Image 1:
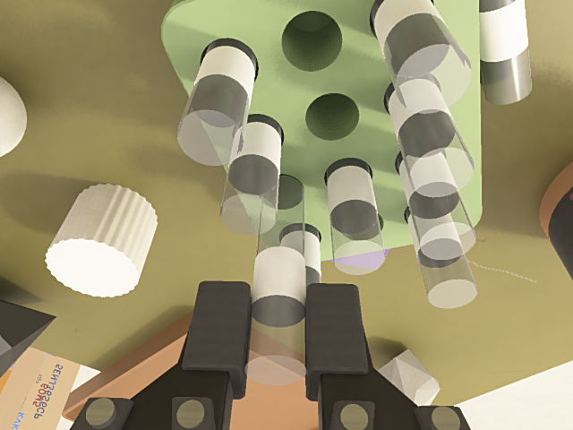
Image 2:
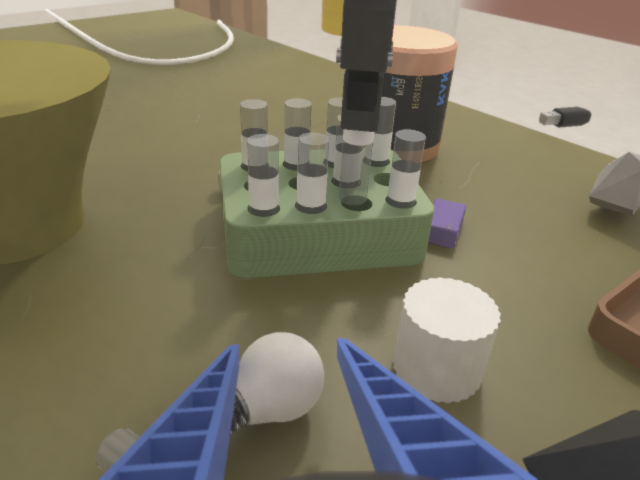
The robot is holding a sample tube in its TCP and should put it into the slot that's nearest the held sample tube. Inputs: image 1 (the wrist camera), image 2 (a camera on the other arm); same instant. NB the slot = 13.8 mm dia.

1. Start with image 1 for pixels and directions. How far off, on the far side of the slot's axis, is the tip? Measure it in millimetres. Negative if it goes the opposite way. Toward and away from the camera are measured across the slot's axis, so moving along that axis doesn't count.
-1.9
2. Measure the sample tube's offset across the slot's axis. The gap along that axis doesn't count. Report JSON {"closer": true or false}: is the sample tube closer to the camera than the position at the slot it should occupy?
{"closer": true}
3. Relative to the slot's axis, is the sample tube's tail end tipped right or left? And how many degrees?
0°
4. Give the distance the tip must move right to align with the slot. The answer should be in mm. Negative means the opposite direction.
-0.5
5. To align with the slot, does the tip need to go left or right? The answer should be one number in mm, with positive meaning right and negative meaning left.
-0.5
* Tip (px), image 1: (283, 190)
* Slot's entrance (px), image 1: (281, 192)
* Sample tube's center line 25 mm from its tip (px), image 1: (280, 255)
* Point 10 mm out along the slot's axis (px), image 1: (280, 215)
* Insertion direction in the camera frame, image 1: [0.02, -0.68, 0.73]
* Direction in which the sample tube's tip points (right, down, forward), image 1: [0.02, -0.68, 0.73]
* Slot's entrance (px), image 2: (356, 203)
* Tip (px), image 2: (352, 199)
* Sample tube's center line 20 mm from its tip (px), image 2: (356, 156)
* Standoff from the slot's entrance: 1.5 mm
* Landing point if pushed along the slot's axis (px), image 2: (352, 202)
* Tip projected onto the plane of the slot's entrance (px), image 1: (283, 187)
